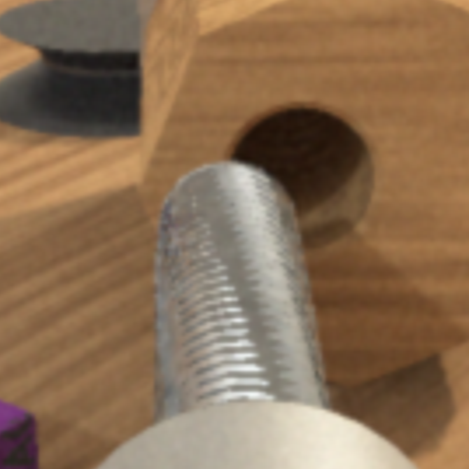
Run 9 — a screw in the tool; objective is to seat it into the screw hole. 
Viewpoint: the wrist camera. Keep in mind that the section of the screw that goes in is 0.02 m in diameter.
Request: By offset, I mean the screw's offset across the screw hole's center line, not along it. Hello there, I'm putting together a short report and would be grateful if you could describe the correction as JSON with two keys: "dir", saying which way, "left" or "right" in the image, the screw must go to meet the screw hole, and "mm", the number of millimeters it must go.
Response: {"dir": "right", "mm": 11.2}
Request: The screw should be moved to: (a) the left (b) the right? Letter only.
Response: b
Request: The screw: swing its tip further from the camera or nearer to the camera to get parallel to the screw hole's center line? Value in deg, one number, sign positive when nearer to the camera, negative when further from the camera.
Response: 0
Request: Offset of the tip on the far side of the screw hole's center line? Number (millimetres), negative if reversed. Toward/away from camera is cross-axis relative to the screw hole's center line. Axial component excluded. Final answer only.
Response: 1.6
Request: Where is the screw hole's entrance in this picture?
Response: (301, 183)
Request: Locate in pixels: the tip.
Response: (227, 227)
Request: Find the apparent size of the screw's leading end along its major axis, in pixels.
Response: 129
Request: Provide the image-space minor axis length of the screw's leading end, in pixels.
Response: 123
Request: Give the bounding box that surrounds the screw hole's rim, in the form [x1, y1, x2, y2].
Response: [227, 110, 375, 253]
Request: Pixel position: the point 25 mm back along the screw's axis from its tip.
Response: (232, 295)
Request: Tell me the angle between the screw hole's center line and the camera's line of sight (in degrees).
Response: 19
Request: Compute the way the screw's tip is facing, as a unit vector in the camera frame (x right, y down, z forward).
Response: [-0.04, -0.51, 0.86]
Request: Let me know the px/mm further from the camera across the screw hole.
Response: 6.7
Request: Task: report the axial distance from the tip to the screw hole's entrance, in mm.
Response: 9.3
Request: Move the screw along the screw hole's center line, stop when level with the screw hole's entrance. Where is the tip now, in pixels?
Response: (225, 204)
